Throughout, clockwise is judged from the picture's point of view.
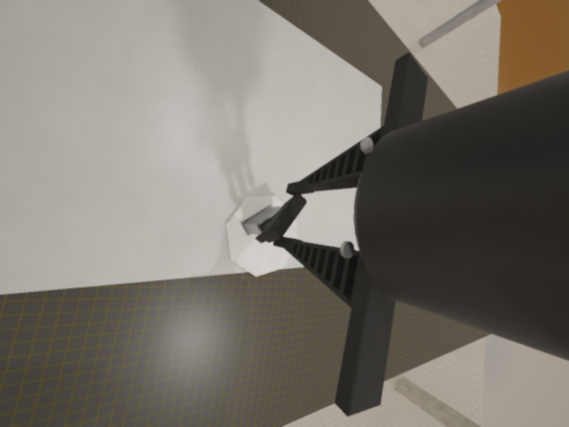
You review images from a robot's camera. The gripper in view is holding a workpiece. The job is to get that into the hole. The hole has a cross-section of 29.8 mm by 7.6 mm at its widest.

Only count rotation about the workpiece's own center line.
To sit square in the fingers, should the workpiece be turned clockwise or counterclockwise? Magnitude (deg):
25° counterclockwise
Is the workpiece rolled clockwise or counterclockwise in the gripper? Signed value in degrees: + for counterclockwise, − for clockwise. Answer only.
-25
